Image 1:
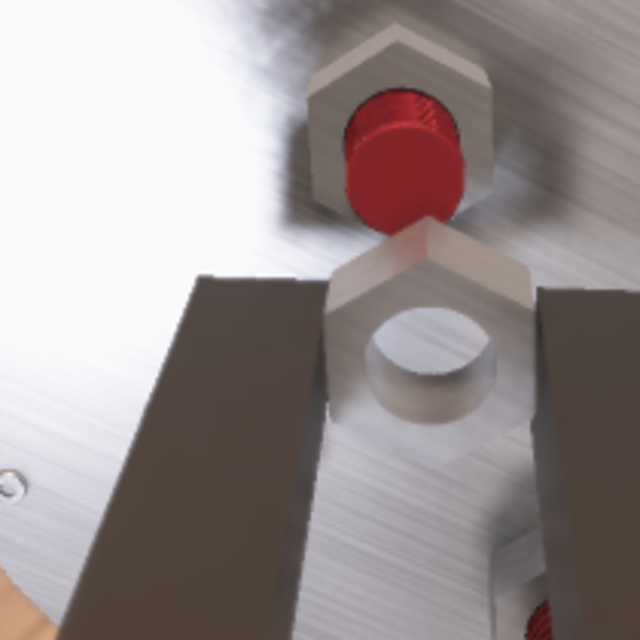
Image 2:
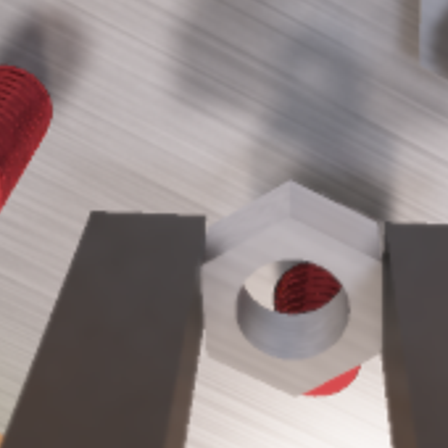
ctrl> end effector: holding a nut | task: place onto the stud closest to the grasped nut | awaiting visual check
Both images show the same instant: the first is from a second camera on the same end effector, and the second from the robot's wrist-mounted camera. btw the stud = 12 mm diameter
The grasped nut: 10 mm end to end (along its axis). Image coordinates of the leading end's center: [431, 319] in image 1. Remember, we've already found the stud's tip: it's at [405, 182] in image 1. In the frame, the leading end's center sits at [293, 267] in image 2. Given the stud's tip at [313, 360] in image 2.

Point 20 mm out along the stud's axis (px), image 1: [413, 250]
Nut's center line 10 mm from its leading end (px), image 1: [430, 366]
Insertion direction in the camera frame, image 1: [-0.03, -0.37, 0.93]
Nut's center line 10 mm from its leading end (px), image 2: [292, 309]
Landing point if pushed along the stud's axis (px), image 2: [294, 262]
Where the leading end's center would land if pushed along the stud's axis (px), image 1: [430, 314]

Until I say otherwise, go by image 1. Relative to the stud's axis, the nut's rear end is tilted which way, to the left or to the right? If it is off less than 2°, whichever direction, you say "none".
Left

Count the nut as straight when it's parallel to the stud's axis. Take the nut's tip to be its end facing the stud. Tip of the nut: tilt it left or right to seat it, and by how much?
Left by 4°

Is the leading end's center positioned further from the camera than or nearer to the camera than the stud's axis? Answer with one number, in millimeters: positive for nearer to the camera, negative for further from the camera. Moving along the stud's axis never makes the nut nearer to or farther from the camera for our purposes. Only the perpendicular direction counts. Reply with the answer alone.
-14

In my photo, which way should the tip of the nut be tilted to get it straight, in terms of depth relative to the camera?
Away from the camera

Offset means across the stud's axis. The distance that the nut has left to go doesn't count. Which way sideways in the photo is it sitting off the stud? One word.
right

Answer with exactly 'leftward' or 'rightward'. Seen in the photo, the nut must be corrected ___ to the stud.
leftward

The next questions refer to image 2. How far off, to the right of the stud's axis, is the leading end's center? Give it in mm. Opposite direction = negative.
-4
